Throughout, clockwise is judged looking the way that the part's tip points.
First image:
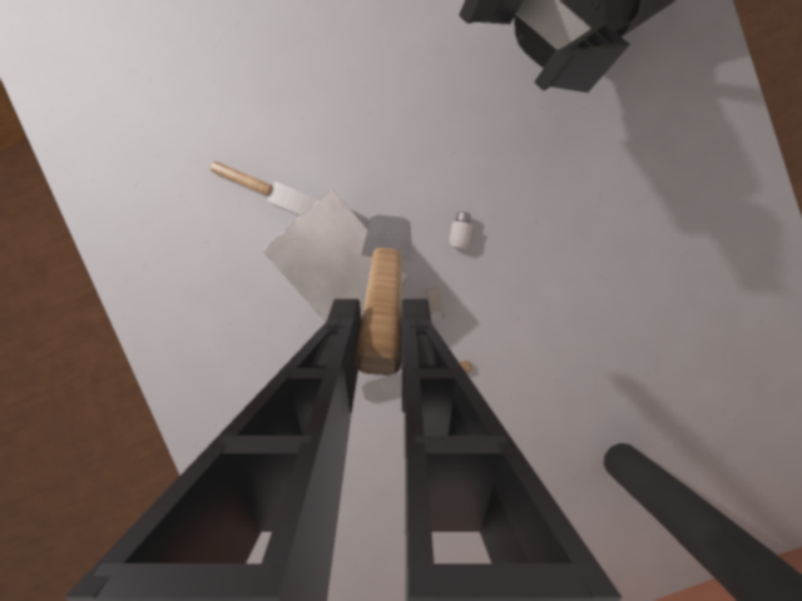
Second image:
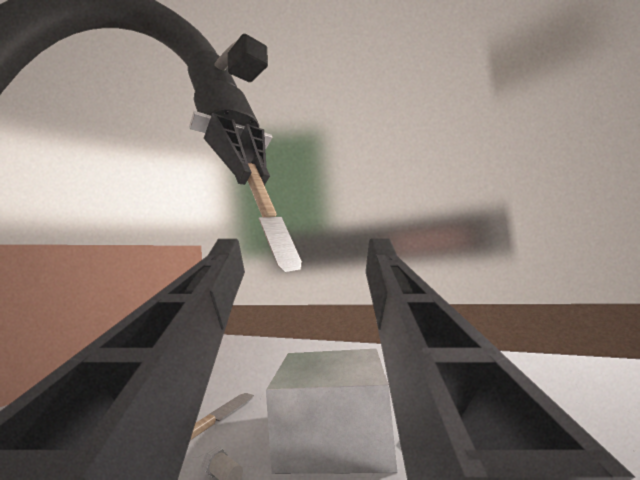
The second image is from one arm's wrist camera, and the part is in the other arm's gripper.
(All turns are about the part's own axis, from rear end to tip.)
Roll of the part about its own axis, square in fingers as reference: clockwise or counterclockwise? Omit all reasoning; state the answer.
clockwise
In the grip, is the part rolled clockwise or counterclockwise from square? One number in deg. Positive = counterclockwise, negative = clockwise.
-6
